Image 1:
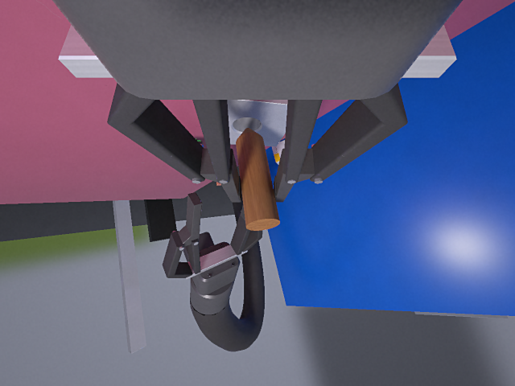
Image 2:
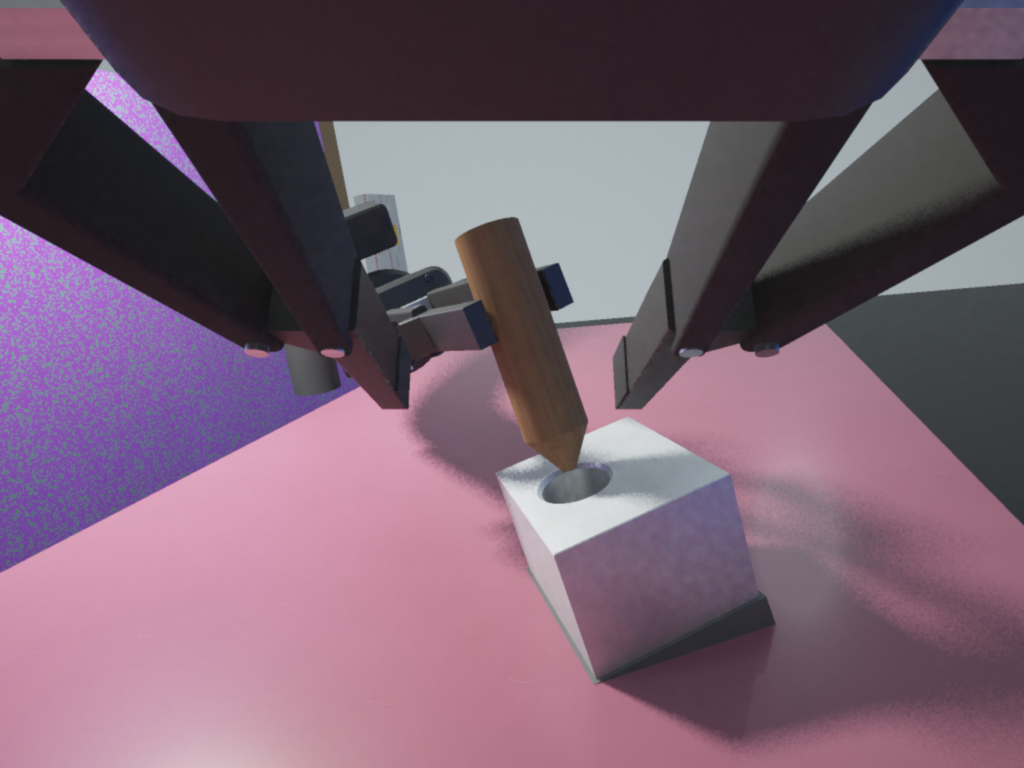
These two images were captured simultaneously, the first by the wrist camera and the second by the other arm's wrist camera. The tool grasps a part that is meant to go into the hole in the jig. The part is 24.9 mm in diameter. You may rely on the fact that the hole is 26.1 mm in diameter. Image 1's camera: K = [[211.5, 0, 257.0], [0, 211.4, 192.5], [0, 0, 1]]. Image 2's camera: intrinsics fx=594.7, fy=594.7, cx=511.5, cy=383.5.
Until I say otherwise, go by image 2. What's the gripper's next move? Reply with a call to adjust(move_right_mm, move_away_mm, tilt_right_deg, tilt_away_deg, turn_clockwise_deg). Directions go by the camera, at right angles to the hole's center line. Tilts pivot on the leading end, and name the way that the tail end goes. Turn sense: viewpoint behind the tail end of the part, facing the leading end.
adjust(0.2, -1.8, 1, -14, 0)
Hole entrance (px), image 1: (246, 126)
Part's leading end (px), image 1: (247, 129)
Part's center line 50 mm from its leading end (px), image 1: (255, 175)
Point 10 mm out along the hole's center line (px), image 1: (247, 136)
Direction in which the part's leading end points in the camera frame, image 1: [-0.14, -0.88, 0.45]
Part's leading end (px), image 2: (569, 469)
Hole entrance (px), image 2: (574, 482)
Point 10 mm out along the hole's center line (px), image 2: (566, 458)
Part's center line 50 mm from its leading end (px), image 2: (525, 341)
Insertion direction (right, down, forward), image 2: [0.31, 0.91, 0.28]
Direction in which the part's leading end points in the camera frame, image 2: [0.33, 0.94, 0.04]
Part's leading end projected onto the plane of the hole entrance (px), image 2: (573, 480)
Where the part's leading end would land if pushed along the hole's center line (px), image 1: (247, 125)
